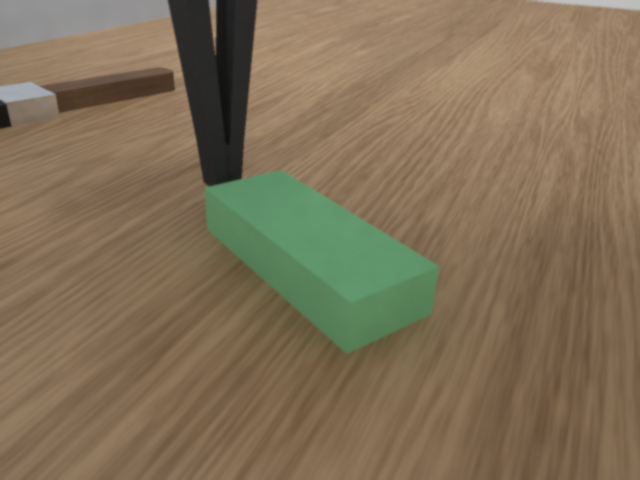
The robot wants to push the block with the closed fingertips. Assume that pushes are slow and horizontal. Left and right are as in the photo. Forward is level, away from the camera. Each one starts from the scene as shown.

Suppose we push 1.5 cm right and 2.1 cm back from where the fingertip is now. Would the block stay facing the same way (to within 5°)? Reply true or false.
true

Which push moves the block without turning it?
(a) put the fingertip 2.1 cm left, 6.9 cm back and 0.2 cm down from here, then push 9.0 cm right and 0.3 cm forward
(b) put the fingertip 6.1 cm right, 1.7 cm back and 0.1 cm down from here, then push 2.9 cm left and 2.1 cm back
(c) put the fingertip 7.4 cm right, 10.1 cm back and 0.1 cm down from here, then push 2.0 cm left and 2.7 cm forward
(c)

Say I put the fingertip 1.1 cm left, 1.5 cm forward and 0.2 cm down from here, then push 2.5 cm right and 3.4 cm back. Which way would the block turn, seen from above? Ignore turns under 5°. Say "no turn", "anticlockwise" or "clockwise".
no turn

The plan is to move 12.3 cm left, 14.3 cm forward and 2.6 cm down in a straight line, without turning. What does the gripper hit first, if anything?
The table

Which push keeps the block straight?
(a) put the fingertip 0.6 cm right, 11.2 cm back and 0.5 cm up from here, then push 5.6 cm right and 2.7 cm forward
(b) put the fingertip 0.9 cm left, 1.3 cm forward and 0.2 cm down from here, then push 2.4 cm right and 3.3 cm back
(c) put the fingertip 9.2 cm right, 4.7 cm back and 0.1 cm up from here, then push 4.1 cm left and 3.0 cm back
(b)

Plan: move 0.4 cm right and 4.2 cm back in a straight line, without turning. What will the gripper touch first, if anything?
The block

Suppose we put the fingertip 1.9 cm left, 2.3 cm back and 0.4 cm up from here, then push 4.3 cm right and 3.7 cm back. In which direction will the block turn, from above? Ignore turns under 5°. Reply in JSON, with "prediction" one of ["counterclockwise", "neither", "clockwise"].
{"prediction": "neither"}

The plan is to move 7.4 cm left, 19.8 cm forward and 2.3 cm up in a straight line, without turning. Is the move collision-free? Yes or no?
Yes

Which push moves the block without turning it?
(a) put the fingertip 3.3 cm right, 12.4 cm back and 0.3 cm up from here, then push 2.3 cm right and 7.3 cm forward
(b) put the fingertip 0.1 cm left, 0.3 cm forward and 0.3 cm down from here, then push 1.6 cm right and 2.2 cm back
(b)

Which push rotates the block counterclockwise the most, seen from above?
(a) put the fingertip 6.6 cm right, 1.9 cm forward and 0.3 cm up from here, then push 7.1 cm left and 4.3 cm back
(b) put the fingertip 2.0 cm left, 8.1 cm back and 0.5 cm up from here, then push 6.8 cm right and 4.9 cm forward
(a)
